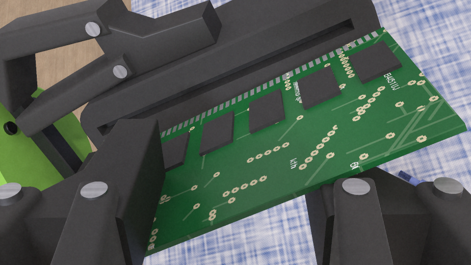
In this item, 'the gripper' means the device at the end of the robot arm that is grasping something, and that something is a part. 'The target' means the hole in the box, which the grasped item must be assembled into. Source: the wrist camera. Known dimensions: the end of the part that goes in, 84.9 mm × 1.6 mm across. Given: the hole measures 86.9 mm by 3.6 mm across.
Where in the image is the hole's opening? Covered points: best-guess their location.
(216, 81)
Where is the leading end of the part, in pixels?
(242, 96)
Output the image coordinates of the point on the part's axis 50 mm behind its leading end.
(240, 210)
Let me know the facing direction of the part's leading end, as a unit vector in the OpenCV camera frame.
[0.02, -0.51, 0.86]
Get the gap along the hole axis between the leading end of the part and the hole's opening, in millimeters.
9.6 mm
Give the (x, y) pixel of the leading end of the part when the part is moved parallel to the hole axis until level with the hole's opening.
(242, 82)
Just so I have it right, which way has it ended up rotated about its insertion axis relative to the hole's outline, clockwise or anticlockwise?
Anticlockwise
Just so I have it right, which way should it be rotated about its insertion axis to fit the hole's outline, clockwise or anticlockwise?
Clockwise
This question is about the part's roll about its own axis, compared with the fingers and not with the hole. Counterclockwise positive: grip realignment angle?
-26.5°
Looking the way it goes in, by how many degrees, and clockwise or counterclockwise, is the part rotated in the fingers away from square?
It's rotated 26.5° counterclockwise away from square.
